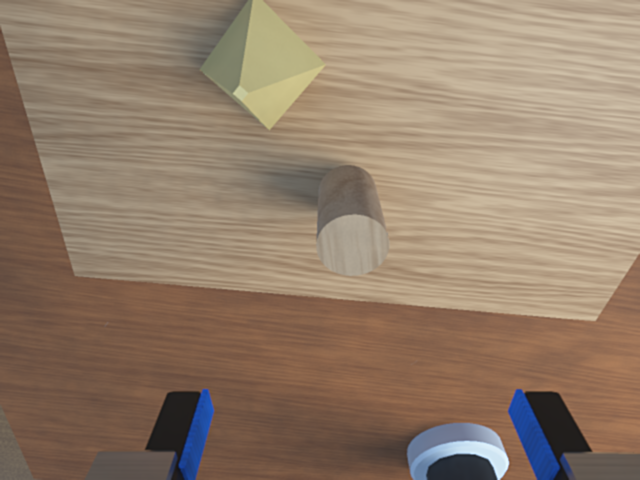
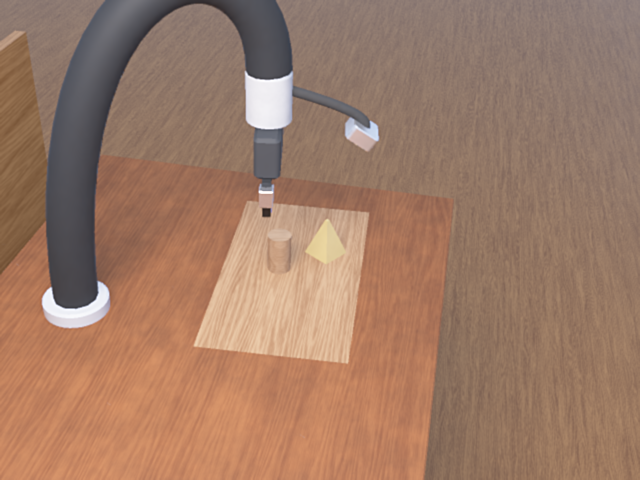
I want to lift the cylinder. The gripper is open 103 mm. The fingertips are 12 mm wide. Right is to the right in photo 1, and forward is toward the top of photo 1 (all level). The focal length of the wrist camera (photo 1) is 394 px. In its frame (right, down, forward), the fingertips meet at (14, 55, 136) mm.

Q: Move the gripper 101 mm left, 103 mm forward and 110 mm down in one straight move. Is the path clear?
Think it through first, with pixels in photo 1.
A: Path of the gripper's tip: (359, 399) to (127, 32)
Height above the table: 130 mm to 20 mm
After 151 mm, a finger hits the plastic pyramid at (279, 81).
Answer: No
